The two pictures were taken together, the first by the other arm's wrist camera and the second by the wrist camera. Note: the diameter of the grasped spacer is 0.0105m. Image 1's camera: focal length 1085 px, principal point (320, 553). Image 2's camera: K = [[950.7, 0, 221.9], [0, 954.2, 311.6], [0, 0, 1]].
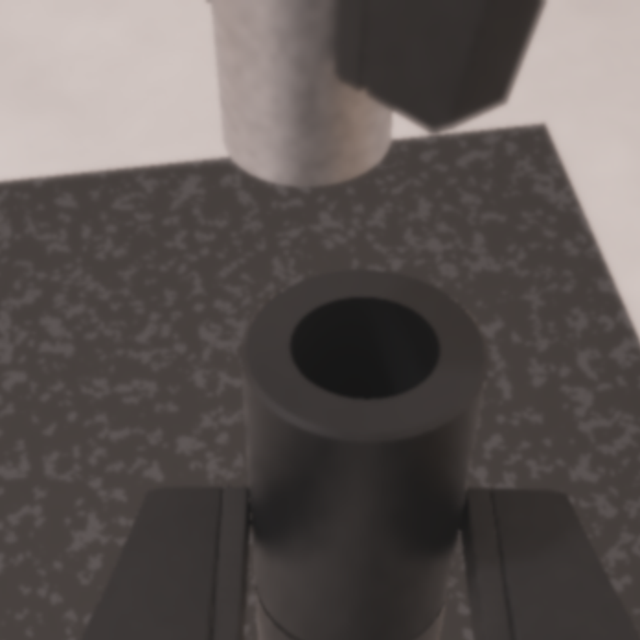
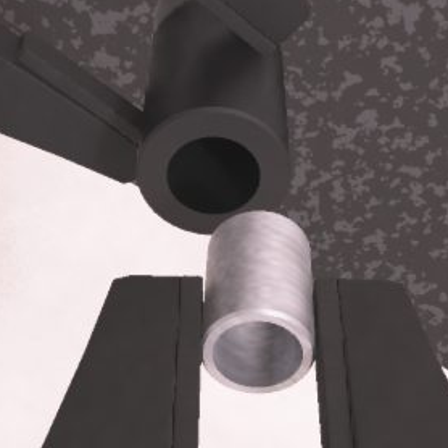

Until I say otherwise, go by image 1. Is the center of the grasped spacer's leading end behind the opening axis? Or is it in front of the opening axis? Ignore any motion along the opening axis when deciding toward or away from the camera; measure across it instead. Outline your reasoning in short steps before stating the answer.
Image 1: leading end at (307, 132), opening at (364, 346)
Image 2: leading end at (258, 253), opening at (213, 176)
Let g be the gap along the axis, d the offset away from image 1's camera, and s the offset to the right in image 1
s ≈ -4.3 mm
In image 1 it looks 12.8 mm out along the axis: 0.74 g + 0.67 d + 0.02 s = 12.8
In image 2 it looks 4.8 mm across the axis (right is positive): 0.73 d - 0.69 s = 4.8
Solving: g = 15.1 mm, d = 2.5 mm
Answer: Behind

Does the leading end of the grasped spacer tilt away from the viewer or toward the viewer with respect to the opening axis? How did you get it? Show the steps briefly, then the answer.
If it were straight, the grasped spacer would be seen about 58° from end-on
It's seen about 55° from end-on
Its rear end leans 58 - 55 = 3° toward the viewer, so its leading end points away from the viewer
Answer: Away

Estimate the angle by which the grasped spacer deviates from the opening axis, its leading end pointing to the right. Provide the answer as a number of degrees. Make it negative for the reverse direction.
1

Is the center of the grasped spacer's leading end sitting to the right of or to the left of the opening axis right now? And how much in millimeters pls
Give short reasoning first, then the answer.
Leading end at (307, 132), opening at (364, 346)
Gap along the axis ≈ 15.0 mm
Pushed straight in, it lands at (306, 320)
Its miss has a component of 58.8 px to the left
Scale that way ≈ 13.79 px/mm
Offset = 58.8 / 13.79 = 4.3 mm
Answer: 4.3 mm left
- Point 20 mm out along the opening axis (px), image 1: (380, 80)
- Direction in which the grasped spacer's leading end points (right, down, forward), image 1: [0.00, 0.56, 0.83]
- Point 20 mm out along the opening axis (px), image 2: (210, 294)
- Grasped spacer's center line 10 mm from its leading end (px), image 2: (257, 317)
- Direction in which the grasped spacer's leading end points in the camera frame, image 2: [0.04, -0.65, 0.76]
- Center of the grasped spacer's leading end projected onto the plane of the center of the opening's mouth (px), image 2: (256, 168)
